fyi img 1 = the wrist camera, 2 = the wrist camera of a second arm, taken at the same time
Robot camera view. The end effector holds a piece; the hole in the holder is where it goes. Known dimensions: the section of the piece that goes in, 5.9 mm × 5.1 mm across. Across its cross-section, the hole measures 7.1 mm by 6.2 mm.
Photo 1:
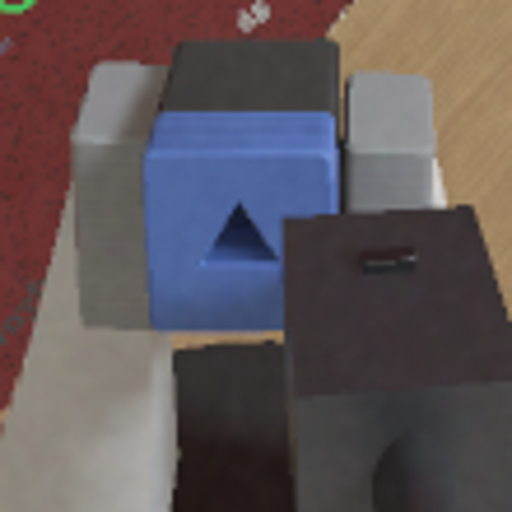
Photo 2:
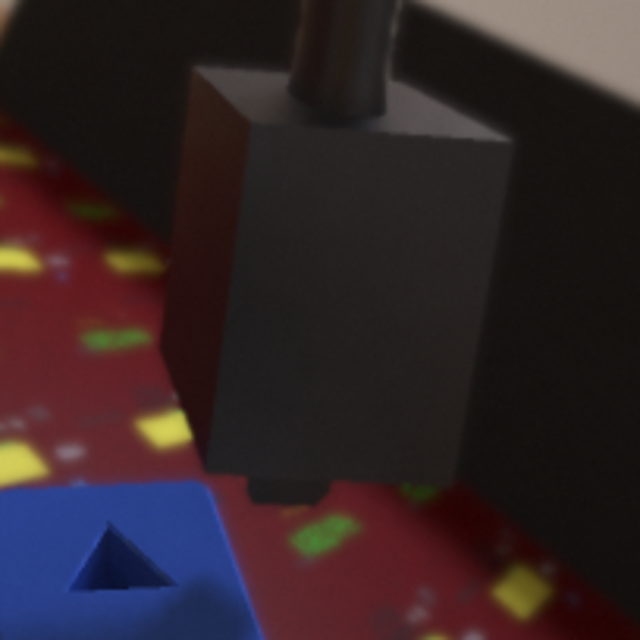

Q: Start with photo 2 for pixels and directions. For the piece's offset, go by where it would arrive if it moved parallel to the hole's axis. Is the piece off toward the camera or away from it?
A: away

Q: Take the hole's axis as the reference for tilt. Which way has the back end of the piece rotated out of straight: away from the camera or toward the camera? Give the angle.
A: Away from the camera, 2°

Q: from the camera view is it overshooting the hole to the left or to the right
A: to the right

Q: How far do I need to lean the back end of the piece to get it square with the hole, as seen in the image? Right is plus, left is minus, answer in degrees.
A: -6°

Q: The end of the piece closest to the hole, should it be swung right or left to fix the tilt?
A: It should be swung right.

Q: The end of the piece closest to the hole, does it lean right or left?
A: It leans left.
